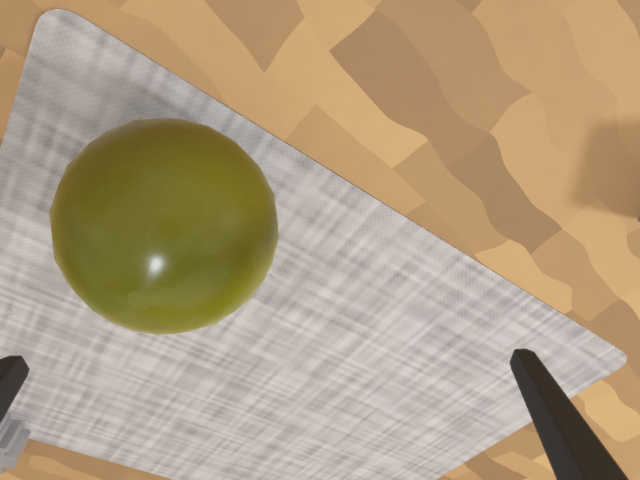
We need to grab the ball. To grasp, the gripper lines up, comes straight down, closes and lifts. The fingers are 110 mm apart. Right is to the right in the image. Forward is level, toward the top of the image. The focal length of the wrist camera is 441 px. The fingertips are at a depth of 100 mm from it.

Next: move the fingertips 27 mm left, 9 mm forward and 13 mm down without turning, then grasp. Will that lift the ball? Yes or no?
No
